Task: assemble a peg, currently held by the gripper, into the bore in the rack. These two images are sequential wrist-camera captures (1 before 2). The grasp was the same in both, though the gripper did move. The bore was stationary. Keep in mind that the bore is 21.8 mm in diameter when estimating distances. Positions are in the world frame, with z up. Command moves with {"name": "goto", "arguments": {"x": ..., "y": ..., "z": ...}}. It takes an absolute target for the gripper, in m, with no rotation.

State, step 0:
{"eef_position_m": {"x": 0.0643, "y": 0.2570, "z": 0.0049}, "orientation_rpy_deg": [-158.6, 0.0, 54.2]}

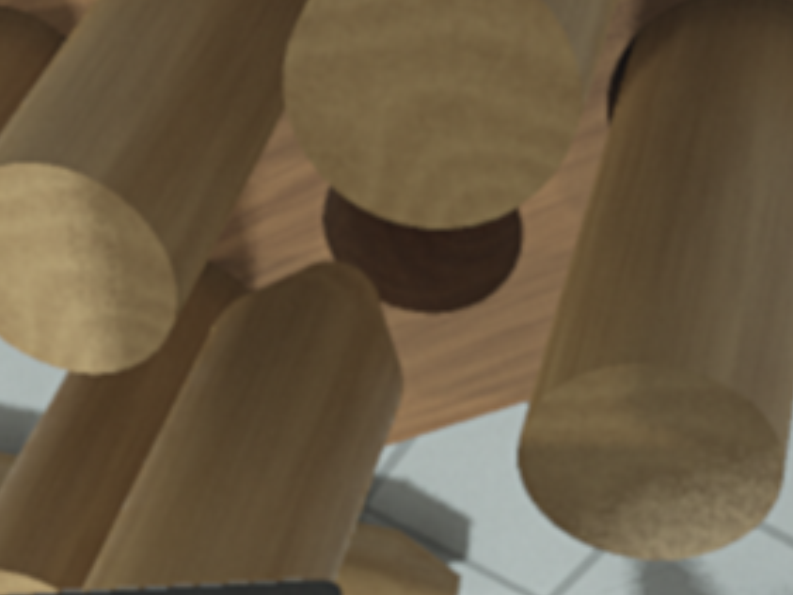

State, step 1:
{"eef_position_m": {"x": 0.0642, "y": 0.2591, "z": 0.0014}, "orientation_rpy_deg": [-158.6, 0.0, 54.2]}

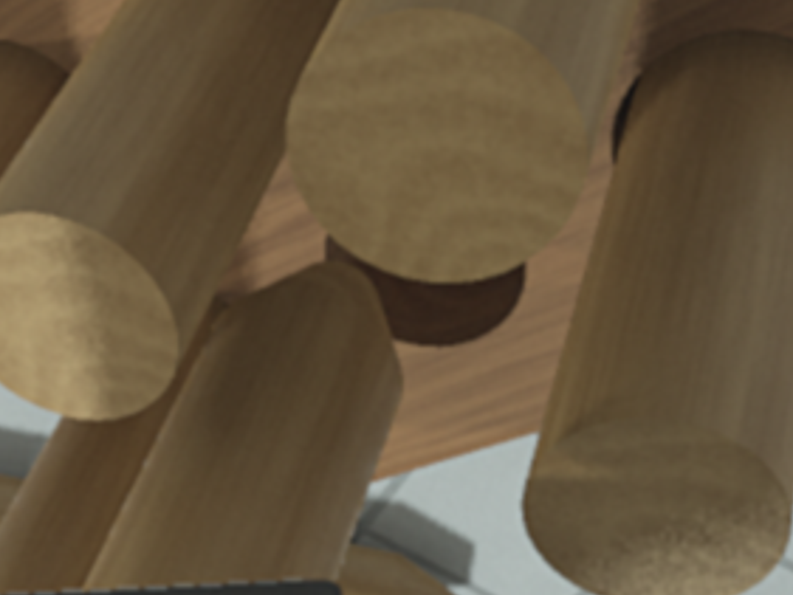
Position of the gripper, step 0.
{"x": 0.0643, "y": 0.2570, "z": 0.0049}
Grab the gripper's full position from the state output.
{"x": 0.0642, "y": 0.2591, "z": 0.0014}
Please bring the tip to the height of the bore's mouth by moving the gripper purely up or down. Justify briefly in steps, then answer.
Now at {"x": 0.0642, "y": 0.2591, "z": 0.0014}
Move by {"x": 0.0000, "y": 0.0000, "z": -0.0148}
x: 0.0642 + 0.0000 = 0.0642
y: 0.2591 + 0.0000 = 0.2591
z: 0.0014 - 0.0148 = -0.0134
=> {"name": "goto", "arguments": {"x": 0.0642, "y": 0.2591, "z": -0.0134}}
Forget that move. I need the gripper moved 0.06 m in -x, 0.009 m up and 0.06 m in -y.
{"name": "goto", "arguments": {"x": 0.0042, "y": 0.1991, "z": 0.0104}}
